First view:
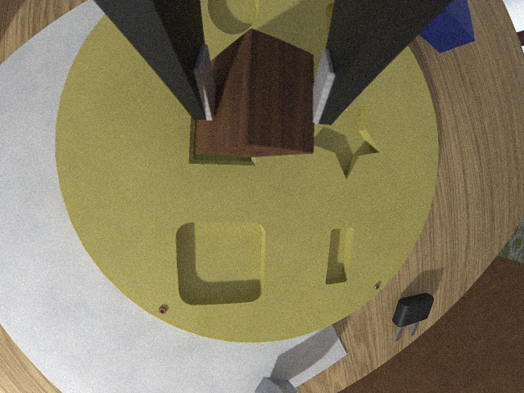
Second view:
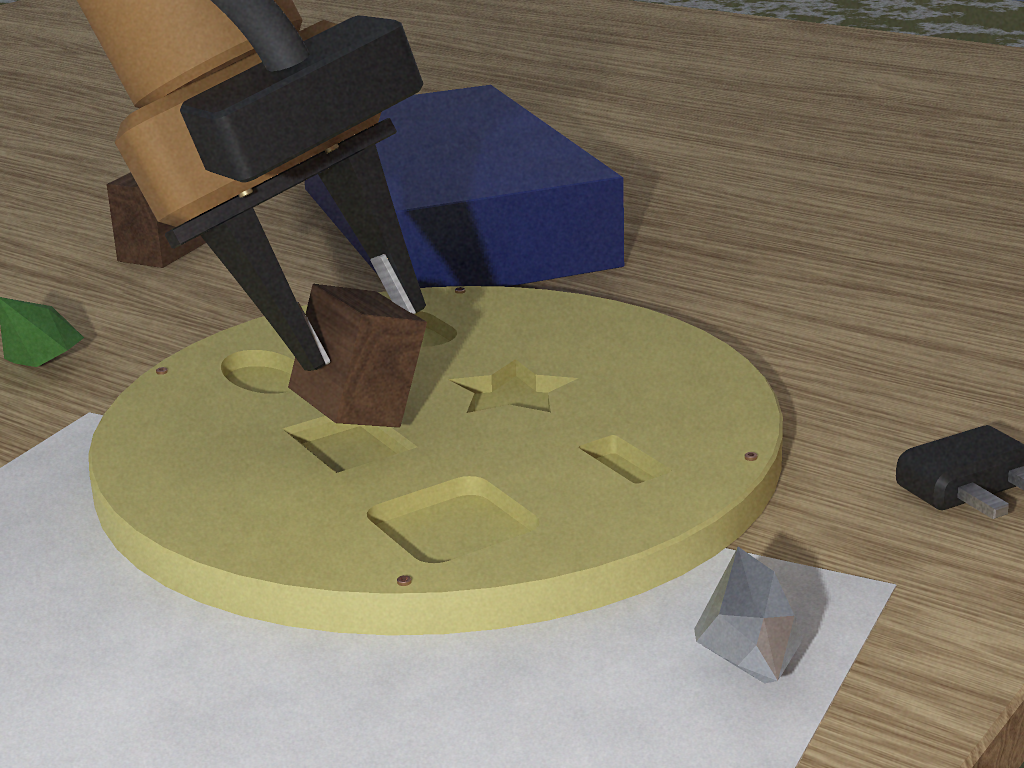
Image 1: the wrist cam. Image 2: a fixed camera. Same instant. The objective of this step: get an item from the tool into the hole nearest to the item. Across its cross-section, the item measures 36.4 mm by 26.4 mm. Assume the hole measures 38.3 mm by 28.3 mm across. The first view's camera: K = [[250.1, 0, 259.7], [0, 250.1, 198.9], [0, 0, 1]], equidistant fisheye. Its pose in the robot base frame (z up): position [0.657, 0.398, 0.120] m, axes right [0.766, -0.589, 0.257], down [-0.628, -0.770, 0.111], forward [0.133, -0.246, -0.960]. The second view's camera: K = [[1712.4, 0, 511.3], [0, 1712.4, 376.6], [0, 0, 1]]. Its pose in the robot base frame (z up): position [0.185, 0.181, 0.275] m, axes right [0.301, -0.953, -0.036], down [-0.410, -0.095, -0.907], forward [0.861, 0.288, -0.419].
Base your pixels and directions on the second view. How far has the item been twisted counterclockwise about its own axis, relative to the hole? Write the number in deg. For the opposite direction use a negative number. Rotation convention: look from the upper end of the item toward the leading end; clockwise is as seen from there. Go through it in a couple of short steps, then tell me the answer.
Across its leading end, its midline runs from [310, 405] to [375, 410]
Matched to the hole, that would run from [310, 405] to [375, 410]
So it's rolled about 0°
So: 0
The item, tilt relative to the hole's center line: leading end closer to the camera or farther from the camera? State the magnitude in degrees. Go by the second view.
closer, 9°
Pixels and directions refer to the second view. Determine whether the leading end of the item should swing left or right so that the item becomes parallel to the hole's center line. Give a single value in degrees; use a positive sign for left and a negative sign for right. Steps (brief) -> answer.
Leading end at [343, 407]
30 mm back along its center line: [363, 327]
If it were straight, that would be at [336, 329]
The difference has a component of 26.8 px right
At about 2.9 px/mm, that's 26.8 / 2.9 = 9.2 mm
Its upper end leans asin(9.2 / 30) = 18° that way, so its leading end points left
So: -18
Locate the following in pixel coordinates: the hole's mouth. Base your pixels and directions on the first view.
[224, 120]
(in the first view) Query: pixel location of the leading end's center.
[225, 114]
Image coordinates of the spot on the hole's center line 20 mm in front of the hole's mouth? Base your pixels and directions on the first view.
[230, 111]
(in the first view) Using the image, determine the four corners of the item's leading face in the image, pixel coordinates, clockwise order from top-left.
[200, 69], [252, 81], [250, 157], [194, 154]
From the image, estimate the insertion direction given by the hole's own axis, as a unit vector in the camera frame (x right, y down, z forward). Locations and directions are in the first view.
[-0.26, -0.11, 0.96]
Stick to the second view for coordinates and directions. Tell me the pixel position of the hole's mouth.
[349, 437]
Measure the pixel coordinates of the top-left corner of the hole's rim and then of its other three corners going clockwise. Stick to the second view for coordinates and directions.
[289, 429], [358, 408], [410, 446], [338, 469]
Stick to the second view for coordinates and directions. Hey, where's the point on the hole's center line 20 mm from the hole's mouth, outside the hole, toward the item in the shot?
[344, 386]
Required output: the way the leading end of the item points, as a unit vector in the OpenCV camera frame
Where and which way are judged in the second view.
[-0.25, 0.94, 0.22]
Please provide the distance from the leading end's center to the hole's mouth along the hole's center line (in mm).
12.0 mm
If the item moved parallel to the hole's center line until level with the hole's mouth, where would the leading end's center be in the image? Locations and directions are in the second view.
[346, 438]
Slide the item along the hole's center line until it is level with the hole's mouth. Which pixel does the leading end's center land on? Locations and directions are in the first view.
[222, 119]
